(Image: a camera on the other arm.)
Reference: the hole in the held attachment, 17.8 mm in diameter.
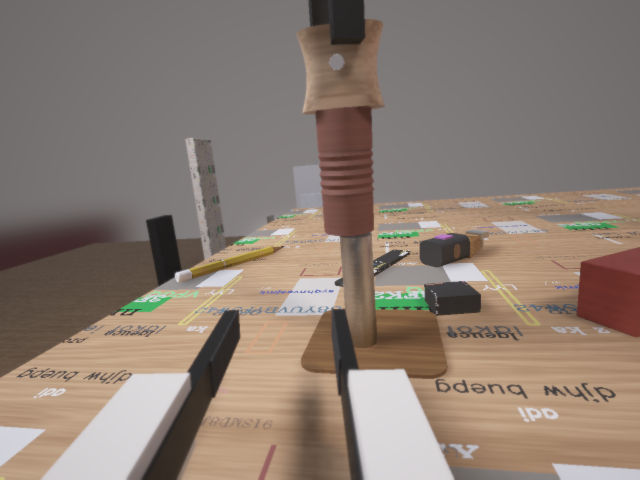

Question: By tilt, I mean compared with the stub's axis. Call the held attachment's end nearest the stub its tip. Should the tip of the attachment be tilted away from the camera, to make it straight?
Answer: No
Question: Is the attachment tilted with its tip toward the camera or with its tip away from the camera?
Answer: It's tilted 3° with its tip away from the camera.
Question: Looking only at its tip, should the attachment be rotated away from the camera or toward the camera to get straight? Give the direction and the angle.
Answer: Toward the camera, 3°
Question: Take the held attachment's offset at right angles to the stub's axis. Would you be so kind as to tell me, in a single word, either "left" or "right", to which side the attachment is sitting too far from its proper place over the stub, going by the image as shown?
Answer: left
